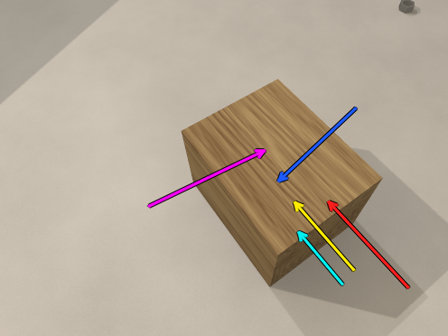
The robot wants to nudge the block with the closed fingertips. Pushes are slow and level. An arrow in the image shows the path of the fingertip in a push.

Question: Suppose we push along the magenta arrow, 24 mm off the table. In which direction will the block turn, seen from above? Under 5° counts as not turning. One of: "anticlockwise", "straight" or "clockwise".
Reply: clockwise
